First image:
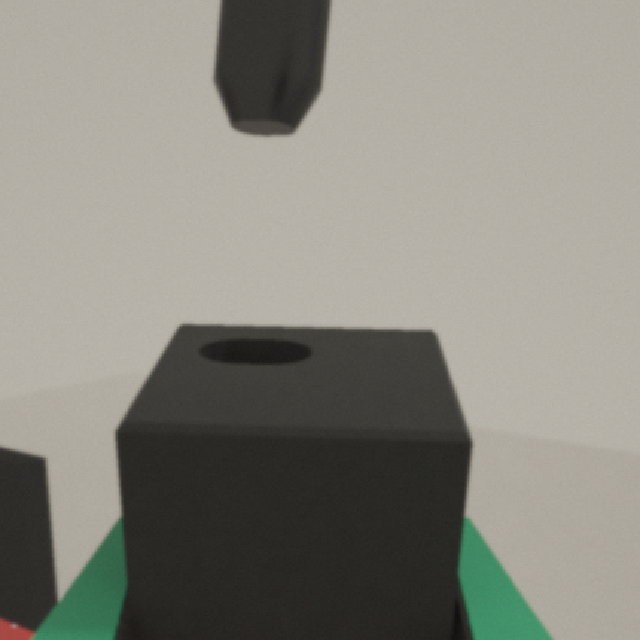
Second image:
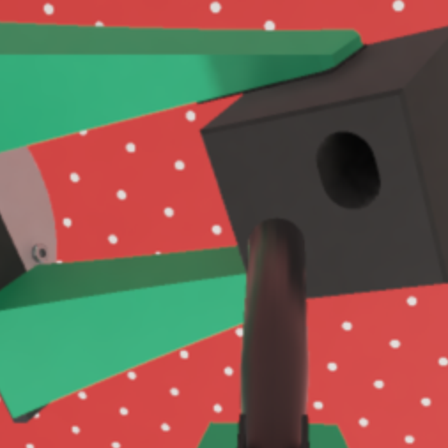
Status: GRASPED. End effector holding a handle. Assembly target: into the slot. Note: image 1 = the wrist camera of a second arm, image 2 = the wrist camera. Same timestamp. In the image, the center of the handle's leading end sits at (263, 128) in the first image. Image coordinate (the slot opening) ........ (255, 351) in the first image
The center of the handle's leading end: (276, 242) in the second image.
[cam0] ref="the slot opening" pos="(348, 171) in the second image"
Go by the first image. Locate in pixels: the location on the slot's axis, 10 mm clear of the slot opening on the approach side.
(255, 259)
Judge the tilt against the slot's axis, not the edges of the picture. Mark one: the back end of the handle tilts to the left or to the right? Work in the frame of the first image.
right
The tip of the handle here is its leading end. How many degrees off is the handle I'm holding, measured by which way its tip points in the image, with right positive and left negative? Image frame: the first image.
-6°
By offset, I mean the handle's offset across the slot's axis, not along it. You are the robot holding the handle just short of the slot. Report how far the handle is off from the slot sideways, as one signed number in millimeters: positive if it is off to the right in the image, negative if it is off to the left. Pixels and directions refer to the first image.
+0.8 mm
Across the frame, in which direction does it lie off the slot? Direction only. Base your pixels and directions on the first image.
right
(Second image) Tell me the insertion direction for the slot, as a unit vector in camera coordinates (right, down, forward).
[0.39, -0.54, 0.74]
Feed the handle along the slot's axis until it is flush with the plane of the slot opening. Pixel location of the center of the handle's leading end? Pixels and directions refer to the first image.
(263, 360)
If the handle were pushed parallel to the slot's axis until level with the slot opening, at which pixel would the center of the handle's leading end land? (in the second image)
(330, 181)
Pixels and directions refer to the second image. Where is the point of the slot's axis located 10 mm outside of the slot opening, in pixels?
(326, 195)
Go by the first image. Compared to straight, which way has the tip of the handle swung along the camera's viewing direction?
Toward the camera
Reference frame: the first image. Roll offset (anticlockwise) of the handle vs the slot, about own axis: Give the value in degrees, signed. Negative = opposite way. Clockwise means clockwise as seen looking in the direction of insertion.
-19
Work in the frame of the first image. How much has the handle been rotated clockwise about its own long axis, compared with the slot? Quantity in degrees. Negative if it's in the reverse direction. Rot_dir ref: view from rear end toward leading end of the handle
19
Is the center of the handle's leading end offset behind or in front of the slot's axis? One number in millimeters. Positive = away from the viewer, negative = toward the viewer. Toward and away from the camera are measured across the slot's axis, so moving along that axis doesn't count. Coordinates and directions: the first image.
-3.5
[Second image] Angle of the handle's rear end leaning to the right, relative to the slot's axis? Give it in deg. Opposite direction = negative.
21
